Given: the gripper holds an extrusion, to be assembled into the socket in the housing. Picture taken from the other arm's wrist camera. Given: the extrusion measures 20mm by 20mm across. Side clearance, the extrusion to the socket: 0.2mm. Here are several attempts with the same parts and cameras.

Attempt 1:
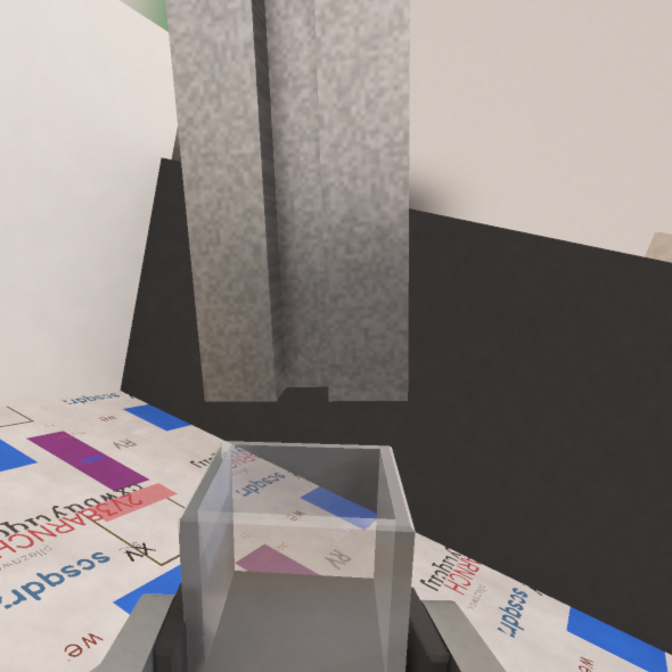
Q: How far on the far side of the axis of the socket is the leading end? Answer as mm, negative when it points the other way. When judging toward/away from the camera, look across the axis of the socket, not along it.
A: 0.2
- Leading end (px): [316, 377]
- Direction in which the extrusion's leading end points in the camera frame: [0.07, 0.96, 0.28]
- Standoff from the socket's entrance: 12.1 mm

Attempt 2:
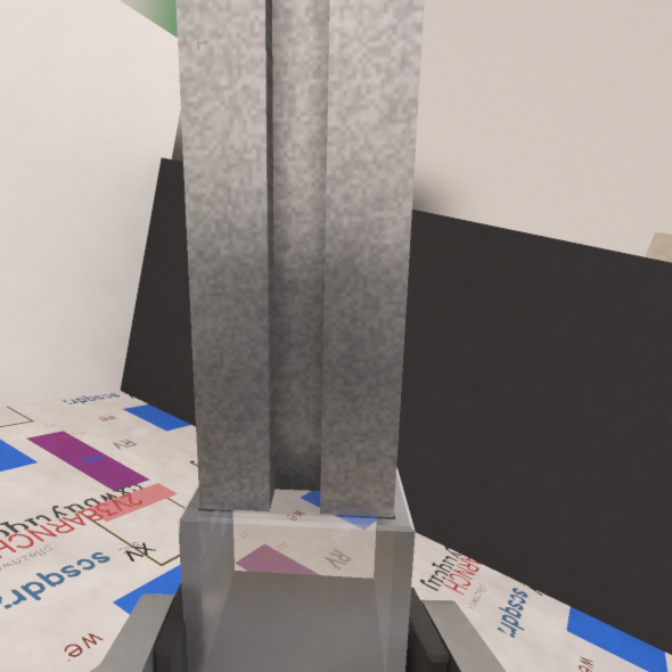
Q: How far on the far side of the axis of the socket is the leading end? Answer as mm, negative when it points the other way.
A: 0.0
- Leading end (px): [300, 474]
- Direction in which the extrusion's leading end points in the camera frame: [0.01, 0.96, 0.28]
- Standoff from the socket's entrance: 0.1 mm

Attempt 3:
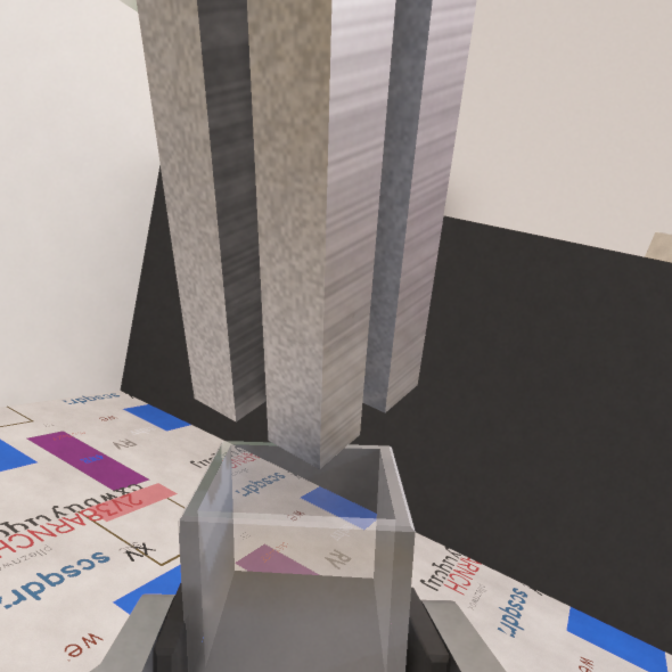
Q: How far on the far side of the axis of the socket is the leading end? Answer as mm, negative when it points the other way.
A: 6.6
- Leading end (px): [306, 391]
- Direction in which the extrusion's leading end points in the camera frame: [0.04, 0.79, 0.62]
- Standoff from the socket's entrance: 8.8 mm

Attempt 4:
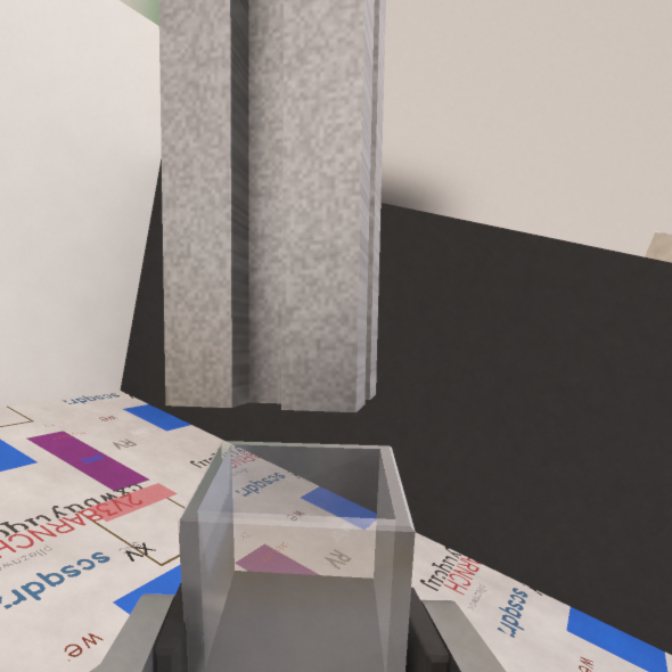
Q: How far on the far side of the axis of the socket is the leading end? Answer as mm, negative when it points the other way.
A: 1.1
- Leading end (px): [281, 399]
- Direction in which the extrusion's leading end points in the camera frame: [0.00, 0.99, 0.12]
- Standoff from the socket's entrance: 9.2 mm

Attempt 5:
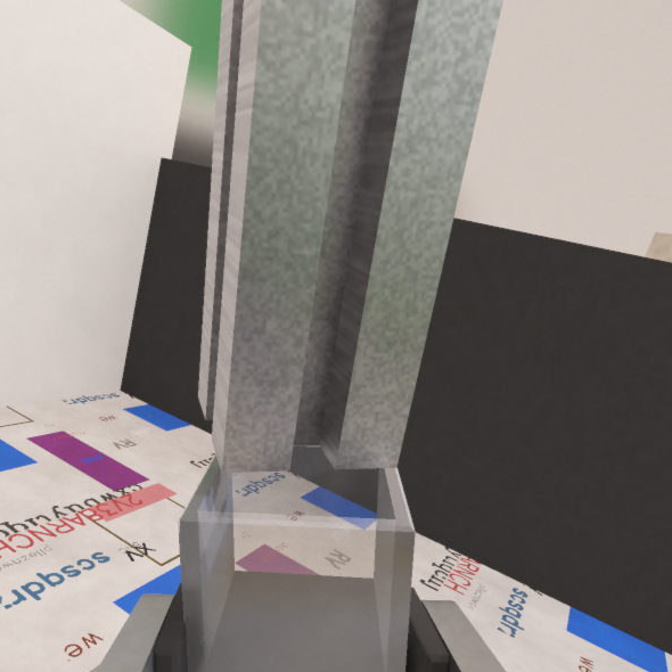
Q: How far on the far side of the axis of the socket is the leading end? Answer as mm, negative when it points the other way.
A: 3.7
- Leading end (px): [288, 428]
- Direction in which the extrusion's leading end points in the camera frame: [-0.10, 0.91, 0.41]
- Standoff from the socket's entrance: 4.7 mm

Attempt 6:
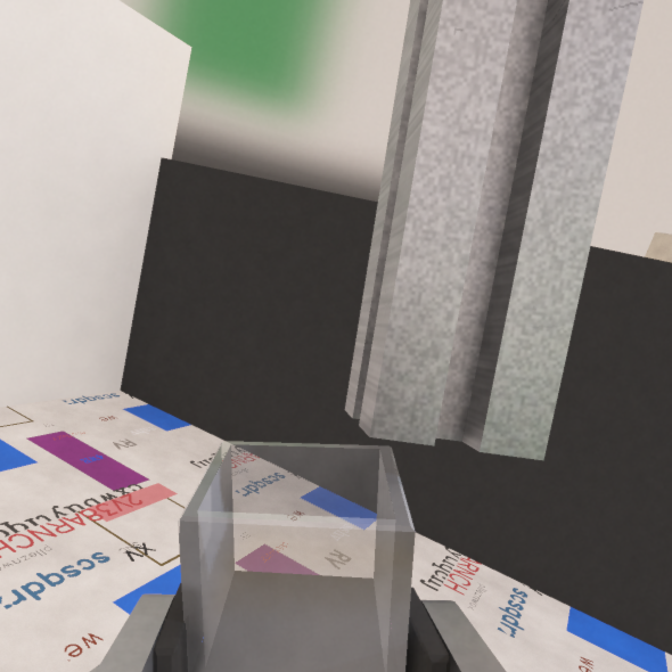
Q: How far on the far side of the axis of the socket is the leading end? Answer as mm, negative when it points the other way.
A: 10.4
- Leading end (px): [431, 431]
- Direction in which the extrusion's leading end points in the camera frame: [-0.13, 0.98, 0.15]
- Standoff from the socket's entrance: 2.9 mm

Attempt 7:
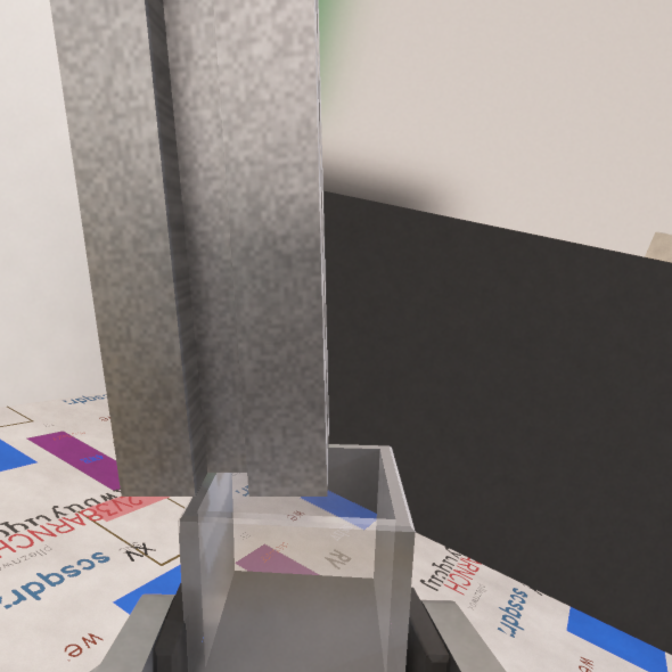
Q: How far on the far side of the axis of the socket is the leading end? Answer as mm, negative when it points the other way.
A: -3.6
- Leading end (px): [238, 456]
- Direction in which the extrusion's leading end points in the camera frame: [0.06, 0.95, 0.30]
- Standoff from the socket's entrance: 3.9 mm

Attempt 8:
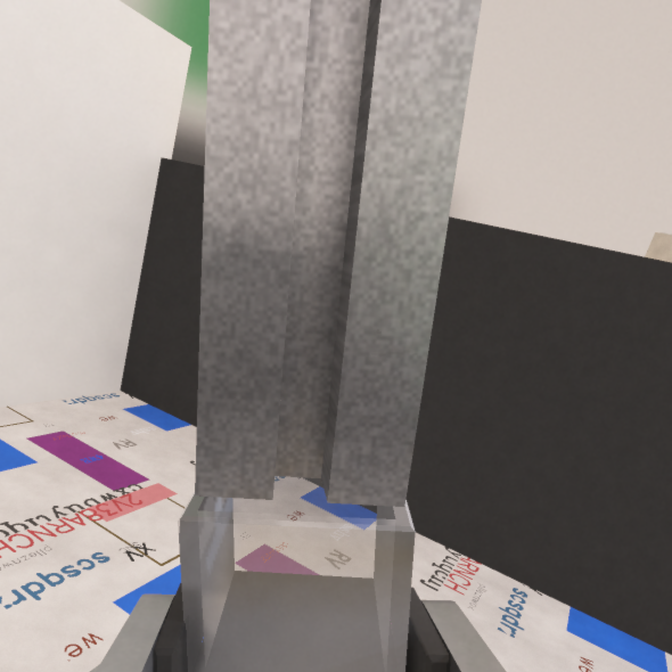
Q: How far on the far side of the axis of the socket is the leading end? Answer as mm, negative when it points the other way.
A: -4.0
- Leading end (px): [293, 461]
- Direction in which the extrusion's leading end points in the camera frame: [-0.06, 0.95, 0.30]
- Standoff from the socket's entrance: 3.5 mm
